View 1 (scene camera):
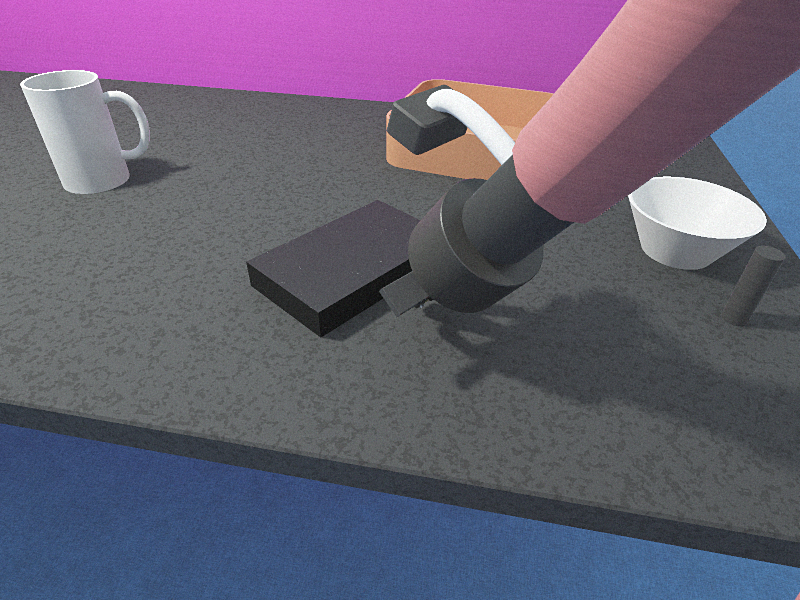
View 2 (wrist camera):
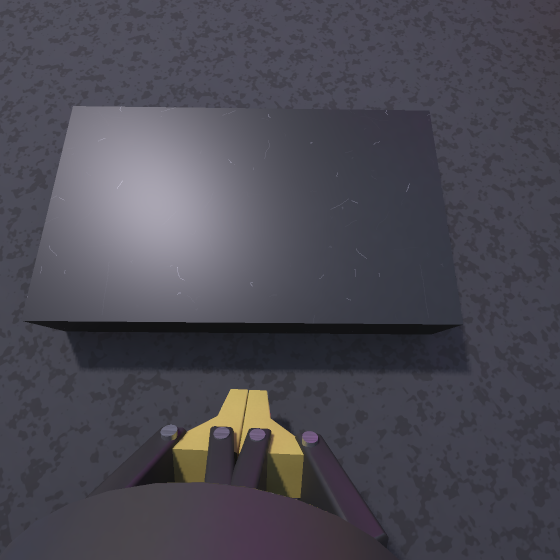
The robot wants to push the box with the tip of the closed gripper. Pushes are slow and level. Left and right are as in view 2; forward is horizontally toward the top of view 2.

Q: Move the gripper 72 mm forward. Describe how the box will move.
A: It slides along with almost no turn.

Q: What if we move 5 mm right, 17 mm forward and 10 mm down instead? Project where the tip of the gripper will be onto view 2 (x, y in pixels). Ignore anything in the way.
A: (264, 361)

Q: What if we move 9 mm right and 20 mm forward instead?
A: (272, 352)

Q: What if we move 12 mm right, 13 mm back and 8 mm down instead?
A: (281, 443)

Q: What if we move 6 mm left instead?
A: (232, 408)

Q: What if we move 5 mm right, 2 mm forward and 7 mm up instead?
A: (260, 404)
